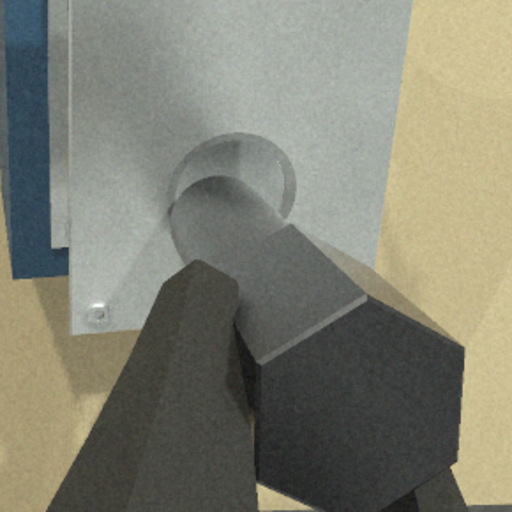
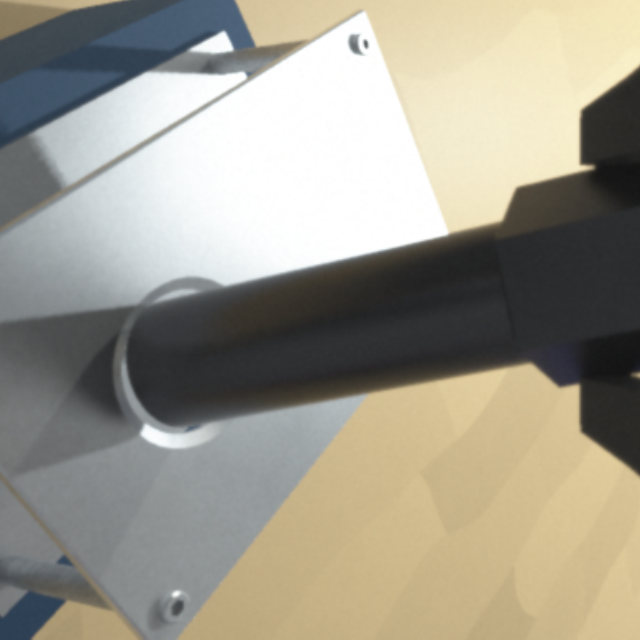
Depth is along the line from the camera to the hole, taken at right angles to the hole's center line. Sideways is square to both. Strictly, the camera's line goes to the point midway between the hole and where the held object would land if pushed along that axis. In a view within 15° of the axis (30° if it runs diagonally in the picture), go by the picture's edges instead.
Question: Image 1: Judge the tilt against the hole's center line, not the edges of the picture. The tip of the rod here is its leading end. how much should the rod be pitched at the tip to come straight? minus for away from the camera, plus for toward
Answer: +14°

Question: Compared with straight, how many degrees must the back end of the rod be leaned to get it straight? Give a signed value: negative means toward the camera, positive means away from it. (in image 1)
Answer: +14°

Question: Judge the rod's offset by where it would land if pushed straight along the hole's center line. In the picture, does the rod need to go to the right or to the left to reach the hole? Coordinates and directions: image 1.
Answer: It needs to go to the right.

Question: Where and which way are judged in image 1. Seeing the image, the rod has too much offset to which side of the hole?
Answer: The left

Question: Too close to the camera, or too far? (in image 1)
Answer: Too far.
